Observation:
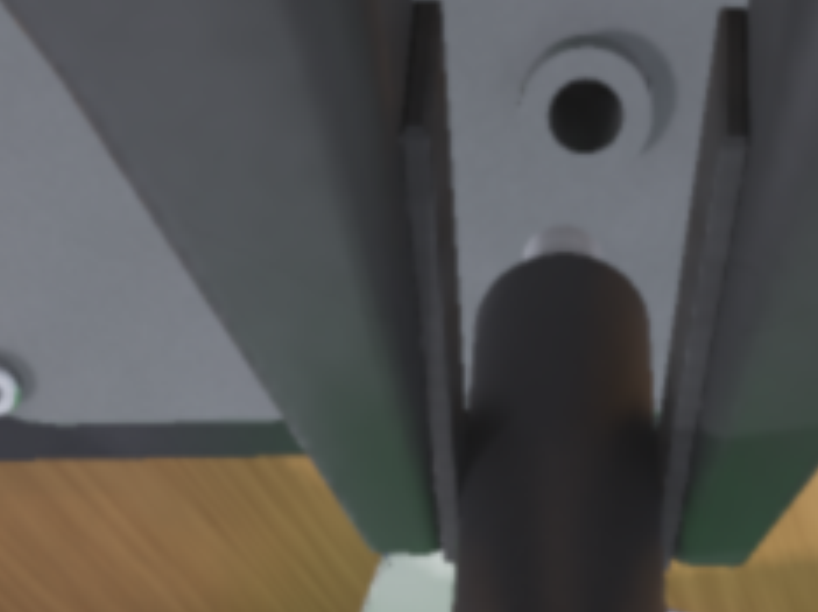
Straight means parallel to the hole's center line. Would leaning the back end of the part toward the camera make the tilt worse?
Yes
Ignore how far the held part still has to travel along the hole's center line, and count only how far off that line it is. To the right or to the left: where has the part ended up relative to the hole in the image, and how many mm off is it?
To the left, 1.0 mm
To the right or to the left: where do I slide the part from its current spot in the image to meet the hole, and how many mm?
To the right, 1.0 mm
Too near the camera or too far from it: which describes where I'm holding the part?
Too near the camera.
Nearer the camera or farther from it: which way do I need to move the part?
Farther from it.
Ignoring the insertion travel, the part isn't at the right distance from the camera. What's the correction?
Move it farther from the camera.
